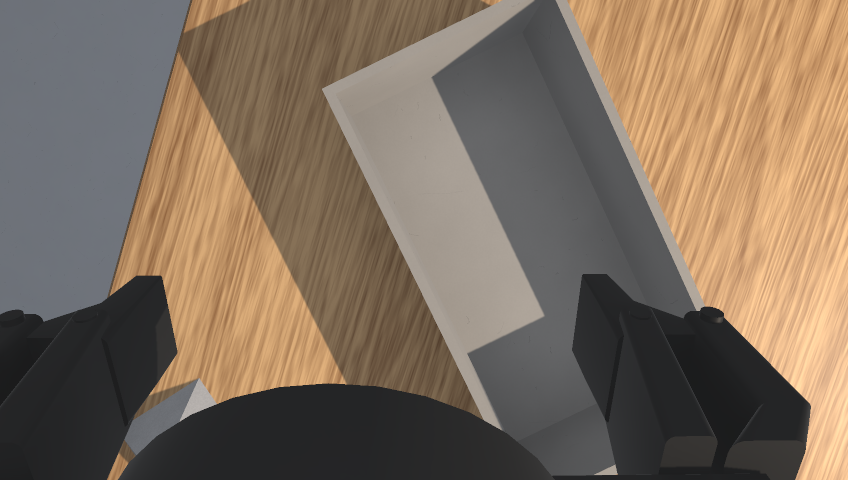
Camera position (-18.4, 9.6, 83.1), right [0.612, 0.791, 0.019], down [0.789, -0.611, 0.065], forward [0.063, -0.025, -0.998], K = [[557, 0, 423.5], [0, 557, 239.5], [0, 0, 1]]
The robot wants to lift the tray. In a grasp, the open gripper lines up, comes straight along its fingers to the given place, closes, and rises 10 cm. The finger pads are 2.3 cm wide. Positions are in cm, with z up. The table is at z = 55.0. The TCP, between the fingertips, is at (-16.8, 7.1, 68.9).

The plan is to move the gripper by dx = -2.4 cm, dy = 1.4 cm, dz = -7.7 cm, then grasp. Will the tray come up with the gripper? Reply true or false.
false
